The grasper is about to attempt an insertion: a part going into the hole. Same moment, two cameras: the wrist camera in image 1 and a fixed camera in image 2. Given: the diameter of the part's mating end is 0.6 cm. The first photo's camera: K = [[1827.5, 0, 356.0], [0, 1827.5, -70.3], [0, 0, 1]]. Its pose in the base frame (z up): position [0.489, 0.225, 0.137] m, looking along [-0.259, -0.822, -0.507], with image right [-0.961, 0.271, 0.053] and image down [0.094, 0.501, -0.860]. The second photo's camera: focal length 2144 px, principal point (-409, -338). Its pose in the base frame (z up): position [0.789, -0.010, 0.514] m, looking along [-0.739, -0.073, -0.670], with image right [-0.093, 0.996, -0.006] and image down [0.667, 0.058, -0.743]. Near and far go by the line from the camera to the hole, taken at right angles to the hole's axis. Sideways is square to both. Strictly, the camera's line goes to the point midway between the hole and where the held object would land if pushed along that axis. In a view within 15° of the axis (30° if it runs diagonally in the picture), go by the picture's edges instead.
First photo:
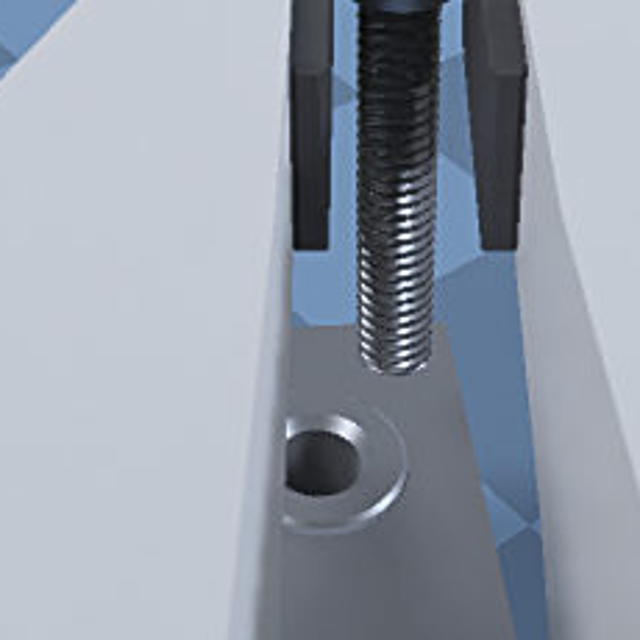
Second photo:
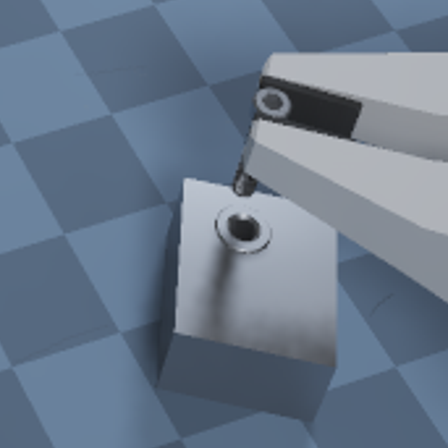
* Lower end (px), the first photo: (394, 352)
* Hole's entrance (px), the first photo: (318, 454)
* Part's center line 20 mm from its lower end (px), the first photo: (397, 145)
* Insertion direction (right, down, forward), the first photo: [-0.05, 0.86, 0.51]
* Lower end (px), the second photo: (242, 188)
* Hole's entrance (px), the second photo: (243, 227)
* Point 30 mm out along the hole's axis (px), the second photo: (267, 160)
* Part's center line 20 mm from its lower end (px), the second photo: (257, 146)
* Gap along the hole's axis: 8.5 mm
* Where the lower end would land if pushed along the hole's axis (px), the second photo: (236, 207)
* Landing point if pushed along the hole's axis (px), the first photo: (387, 431)
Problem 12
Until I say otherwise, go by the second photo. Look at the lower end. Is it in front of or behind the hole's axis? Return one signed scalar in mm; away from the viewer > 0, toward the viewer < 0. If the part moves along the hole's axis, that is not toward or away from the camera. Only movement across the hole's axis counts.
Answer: 5.2
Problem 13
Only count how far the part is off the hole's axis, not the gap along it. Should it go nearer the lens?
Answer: Yes
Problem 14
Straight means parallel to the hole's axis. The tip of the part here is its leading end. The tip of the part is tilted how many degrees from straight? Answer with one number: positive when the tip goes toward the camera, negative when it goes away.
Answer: -3°
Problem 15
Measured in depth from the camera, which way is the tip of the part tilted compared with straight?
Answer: Away from the camera
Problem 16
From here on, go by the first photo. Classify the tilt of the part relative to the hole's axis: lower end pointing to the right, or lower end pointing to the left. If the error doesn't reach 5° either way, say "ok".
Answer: ok
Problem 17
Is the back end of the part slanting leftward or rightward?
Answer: It slants leftward.
